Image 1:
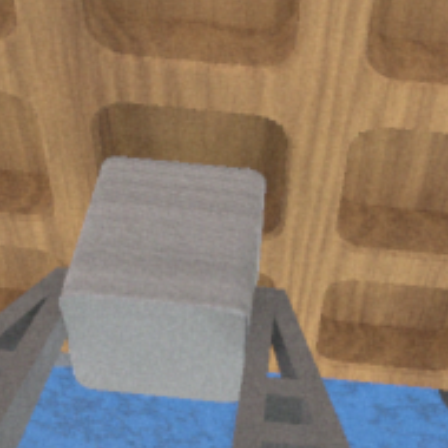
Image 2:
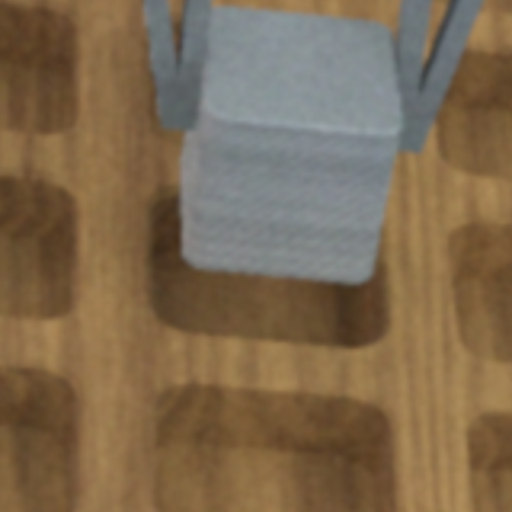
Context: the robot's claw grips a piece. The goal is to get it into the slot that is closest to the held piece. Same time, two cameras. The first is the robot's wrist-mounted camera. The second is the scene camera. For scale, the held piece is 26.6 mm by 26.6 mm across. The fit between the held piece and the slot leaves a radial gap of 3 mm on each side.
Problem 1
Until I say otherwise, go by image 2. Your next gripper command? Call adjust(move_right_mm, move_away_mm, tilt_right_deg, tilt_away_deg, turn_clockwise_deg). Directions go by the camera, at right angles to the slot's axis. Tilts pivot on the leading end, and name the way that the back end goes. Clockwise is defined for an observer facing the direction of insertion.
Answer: adjust(0.0, 0.0, 0, 0, 0)
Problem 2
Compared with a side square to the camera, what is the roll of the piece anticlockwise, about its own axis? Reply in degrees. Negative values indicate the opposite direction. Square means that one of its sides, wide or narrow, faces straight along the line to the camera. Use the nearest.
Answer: 8
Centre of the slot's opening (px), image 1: [192, 178]
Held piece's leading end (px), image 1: [185, 213]
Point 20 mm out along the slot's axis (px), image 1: [173, 272]
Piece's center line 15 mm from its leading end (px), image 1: [170, 288]
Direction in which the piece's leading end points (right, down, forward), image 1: [0.07, -0.67, 0.74]
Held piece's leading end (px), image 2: [275, 219]
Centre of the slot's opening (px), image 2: [266, 264]
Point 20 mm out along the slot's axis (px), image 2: [287, 151]
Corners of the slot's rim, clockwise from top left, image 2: [151, 184], [375, 205], [386, 347], [154, 325]
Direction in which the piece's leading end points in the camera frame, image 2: [-0.14, 0.77, 0.62]
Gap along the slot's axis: 8.0 mm
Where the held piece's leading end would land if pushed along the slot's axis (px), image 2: [266, 264]
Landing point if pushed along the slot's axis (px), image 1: [192, 178]
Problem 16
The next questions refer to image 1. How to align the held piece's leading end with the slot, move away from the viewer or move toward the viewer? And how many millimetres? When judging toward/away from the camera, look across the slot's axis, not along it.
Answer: 0.0 mm
